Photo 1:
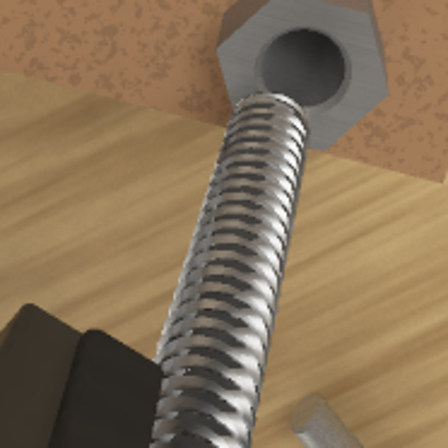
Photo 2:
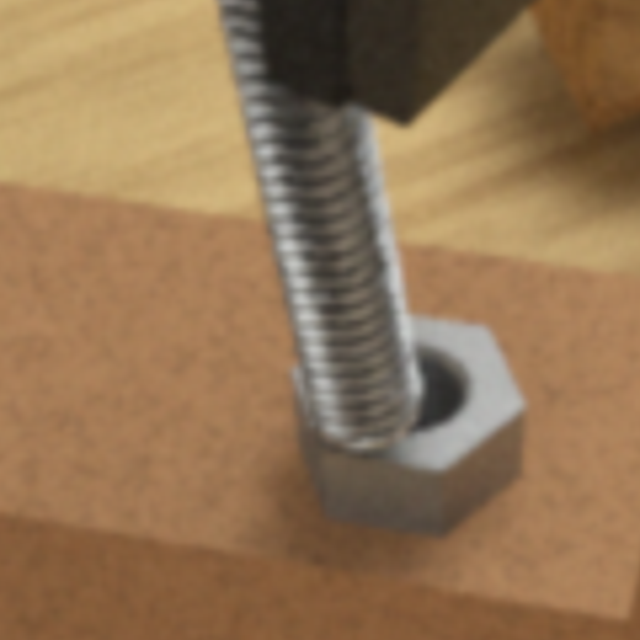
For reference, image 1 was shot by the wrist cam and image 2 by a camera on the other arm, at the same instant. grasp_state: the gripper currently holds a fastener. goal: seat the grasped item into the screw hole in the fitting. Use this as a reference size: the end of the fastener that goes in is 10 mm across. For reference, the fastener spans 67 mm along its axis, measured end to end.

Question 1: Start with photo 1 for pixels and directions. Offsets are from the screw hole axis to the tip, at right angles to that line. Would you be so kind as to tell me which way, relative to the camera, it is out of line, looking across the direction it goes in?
Away from the camera
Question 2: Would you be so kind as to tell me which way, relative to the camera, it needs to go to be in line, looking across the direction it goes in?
Toward the camera
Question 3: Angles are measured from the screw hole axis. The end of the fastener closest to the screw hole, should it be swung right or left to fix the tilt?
It should be swung left.
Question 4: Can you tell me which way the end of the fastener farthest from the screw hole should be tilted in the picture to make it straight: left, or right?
Right
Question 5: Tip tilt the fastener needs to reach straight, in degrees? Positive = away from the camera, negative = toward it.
+4°
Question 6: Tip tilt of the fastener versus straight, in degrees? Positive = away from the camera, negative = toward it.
-4°
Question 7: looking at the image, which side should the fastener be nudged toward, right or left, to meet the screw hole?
right
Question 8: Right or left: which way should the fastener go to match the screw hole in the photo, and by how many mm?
Right, 3 mm
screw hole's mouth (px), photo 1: (303, 72)
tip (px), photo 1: (270, 125)
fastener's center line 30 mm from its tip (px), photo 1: (216, 338)
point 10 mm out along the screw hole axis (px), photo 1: (300, 120)
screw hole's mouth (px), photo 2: (407, 387)
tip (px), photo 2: (366, 409)
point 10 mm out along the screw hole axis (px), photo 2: (405, 303)
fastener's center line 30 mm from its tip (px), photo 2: (314, 150)
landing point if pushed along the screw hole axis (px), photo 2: (367, 430)
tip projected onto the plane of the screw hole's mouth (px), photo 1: (272, 112)
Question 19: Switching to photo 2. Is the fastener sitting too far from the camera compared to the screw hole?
No
